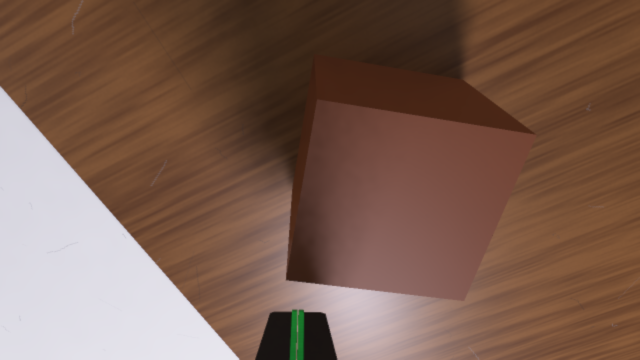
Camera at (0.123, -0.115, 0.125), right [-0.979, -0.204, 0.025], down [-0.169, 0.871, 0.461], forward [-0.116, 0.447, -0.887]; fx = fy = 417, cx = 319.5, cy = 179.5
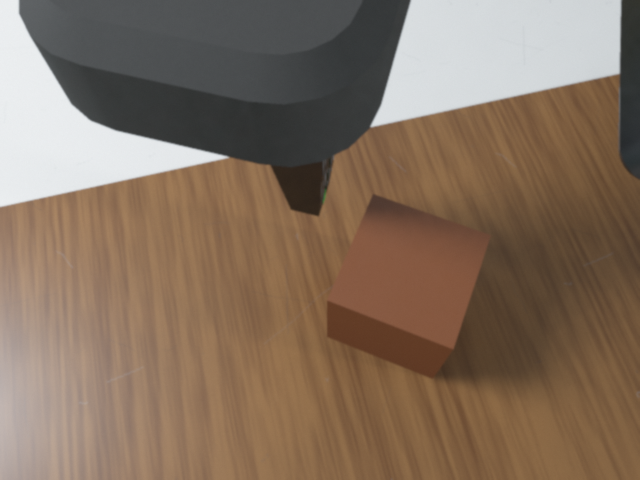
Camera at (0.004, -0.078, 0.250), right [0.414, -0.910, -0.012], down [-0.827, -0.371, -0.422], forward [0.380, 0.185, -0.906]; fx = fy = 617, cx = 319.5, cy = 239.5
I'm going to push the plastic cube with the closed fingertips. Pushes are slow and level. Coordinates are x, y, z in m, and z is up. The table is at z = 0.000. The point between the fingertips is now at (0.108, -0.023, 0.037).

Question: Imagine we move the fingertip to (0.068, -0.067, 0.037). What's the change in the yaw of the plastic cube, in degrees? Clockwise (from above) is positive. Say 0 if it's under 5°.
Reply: -34

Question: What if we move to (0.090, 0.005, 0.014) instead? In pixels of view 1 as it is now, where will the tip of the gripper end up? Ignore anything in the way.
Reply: (333, 336)

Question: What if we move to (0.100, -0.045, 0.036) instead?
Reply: (342, 268)
